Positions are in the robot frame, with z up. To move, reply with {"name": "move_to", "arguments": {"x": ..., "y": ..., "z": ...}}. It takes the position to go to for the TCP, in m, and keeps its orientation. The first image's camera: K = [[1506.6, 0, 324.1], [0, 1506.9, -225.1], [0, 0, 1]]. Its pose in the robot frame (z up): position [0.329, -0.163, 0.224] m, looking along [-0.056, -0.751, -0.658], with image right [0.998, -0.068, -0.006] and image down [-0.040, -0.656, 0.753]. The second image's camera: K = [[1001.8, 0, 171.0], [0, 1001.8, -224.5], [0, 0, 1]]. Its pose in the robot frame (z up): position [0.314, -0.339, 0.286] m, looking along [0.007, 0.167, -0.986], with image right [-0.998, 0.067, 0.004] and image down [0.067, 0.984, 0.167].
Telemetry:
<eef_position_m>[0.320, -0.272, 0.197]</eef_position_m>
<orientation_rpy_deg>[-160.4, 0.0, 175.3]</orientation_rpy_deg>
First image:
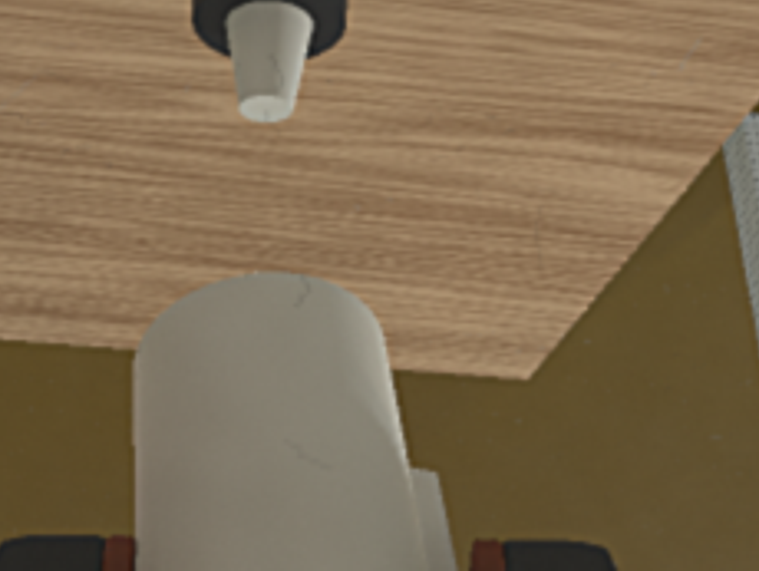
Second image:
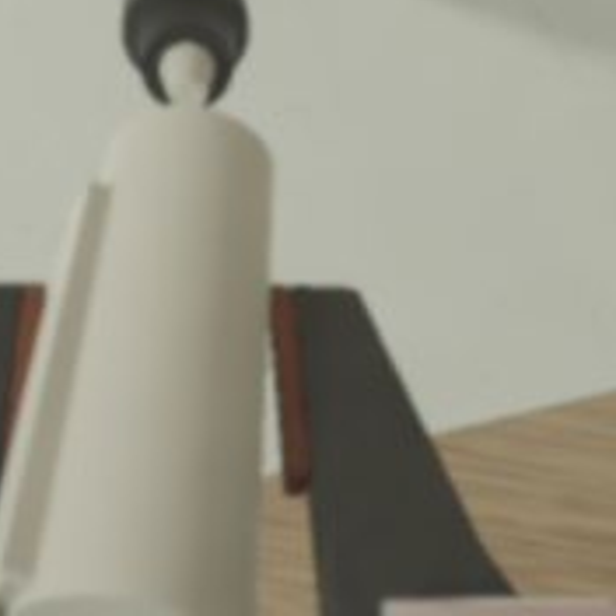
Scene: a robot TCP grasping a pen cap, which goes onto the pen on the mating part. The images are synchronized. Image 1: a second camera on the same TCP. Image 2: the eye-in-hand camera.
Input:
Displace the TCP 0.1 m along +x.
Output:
{"name": "move_to", "arguments": {"x": 0.420, "y": -0.272, "z": 0.197}}

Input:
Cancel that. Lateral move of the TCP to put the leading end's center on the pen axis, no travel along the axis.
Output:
{"name": "move_to", "arguments": {"x": 0.320, "y": -0.270, "z": 0.197}}

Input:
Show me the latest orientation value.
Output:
[-160.4, 0.0, 175.3]
